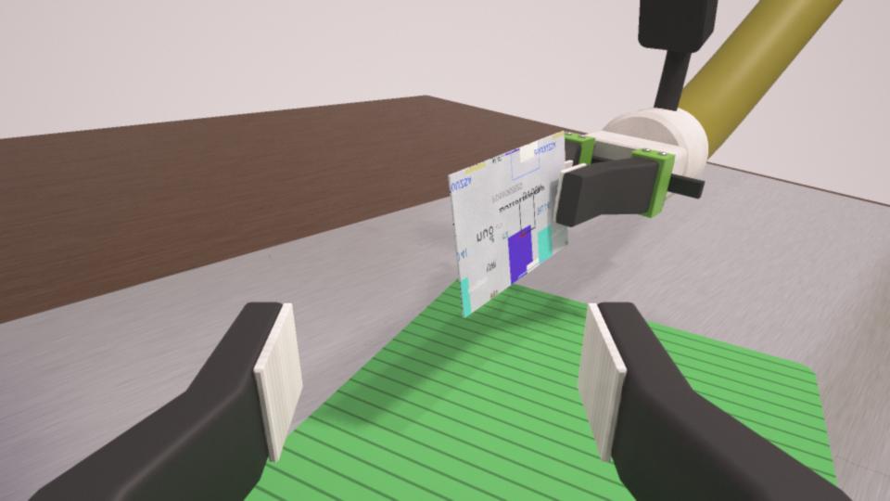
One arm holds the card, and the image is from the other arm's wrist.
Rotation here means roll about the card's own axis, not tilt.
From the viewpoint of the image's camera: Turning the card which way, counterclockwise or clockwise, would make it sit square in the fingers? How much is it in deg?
Clockwise, 11°
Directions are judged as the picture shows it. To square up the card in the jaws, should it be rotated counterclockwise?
No
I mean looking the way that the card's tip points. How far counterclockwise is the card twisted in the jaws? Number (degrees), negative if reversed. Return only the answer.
-11
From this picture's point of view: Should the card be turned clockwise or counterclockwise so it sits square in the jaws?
Clockwise
